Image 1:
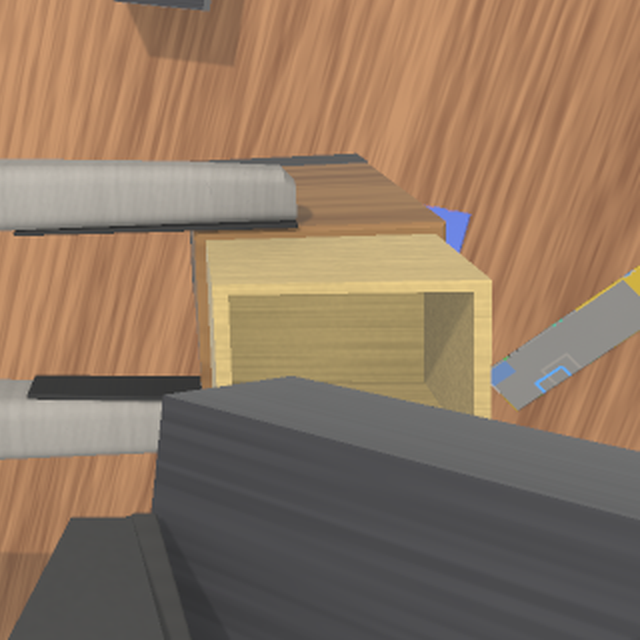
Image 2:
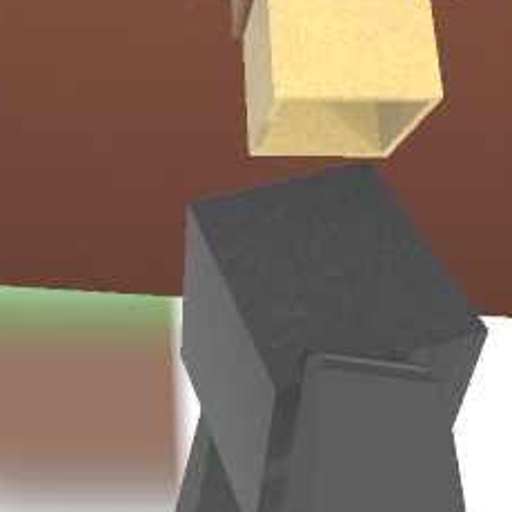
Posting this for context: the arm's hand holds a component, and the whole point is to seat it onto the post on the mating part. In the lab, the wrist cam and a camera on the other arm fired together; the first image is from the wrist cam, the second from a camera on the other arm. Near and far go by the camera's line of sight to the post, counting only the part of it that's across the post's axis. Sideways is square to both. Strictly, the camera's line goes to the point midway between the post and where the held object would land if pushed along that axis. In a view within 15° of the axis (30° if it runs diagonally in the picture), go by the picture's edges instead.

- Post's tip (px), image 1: (349, 373)
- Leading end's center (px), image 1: (455, 550)
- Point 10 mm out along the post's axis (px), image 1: (369, 413)
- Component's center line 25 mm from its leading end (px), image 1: (367, 625)
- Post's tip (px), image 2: (336, 129)
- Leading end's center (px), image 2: (268, 261)
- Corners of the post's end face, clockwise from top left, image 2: (274, 97), (443, 97), (387, 156), (249, 156)
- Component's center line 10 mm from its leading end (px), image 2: (298, 320)
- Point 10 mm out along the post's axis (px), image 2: (342, 199)
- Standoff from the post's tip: 18 mm
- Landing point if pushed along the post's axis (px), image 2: (261, 140)
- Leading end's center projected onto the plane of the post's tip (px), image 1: (404, 455)
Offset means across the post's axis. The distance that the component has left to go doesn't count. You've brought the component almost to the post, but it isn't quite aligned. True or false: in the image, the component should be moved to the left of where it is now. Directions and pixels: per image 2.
False
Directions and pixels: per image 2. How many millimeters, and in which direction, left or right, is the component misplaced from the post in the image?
11 mm, left
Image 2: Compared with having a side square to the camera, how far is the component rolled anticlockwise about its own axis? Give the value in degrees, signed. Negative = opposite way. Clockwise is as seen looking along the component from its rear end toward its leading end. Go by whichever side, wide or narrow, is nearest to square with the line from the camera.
-22
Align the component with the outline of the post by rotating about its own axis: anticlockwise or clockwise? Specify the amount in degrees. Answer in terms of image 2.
Anticlockwise, 5 degrees
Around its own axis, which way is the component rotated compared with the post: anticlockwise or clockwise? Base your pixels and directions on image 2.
Clockwise
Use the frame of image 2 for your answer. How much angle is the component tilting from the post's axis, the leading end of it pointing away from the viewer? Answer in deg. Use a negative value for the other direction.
27
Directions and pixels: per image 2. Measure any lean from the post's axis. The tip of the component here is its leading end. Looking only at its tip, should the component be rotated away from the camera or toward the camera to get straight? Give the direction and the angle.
Toward the camera, 27°
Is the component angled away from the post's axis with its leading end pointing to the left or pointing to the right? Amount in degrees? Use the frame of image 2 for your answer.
Left, 22 degrees
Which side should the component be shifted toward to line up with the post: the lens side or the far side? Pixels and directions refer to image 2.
the lens side
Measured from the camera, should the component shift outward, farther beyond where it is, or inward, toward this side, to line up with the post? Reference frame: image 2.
Inward
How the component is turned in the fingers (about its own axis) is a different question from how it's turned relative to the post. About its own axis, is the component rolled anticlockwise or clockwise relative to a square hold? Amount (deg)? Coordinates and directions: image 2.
Clockwise, 10 degrees
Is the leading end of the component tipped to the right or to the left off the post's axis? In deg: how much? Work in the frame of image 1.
Right, 19 degrees
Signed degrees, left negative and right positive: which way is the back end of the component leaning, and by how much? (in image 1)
-19°
